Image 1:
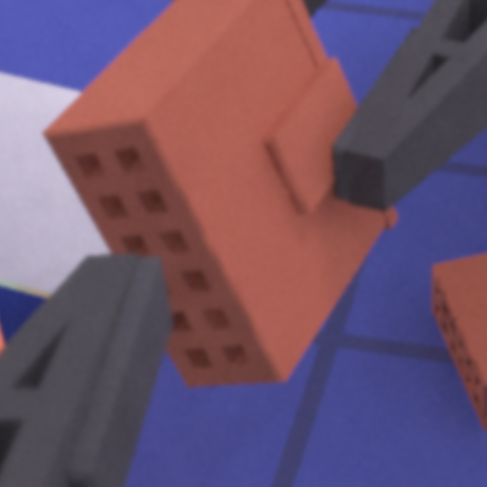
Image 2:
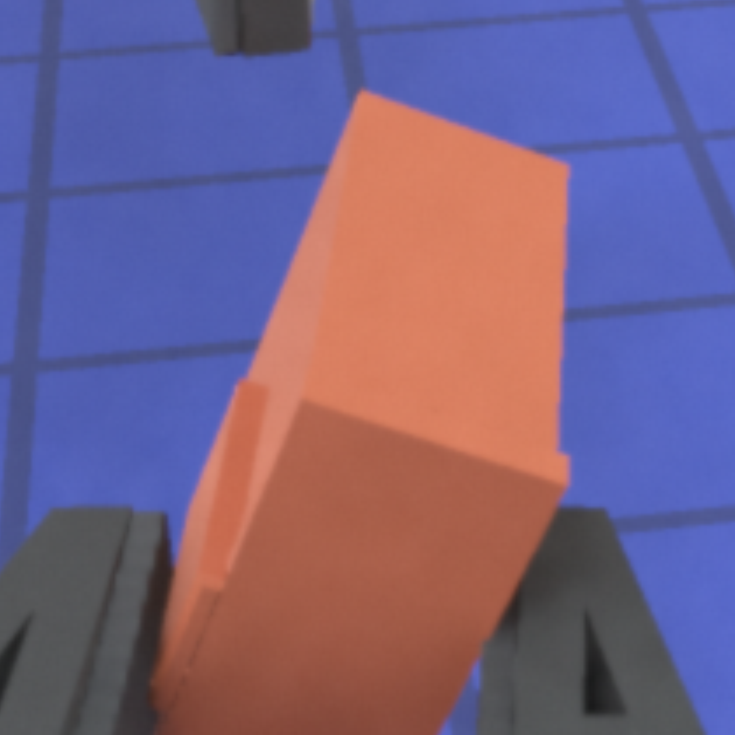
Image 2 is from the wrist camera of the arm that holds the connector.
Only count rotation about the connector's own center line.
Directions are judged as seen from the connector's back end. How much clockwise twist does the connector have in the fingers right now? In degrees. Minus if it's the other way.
22
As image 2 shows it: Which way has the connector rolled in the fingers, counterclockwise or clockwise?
clockwise
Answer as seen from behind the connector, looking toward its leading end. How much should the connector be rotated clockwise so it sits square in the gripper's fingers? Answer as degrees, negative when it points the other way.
-22
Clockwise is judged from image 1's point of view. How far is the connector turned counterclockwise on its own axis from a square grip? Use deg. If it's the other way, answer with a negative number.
22
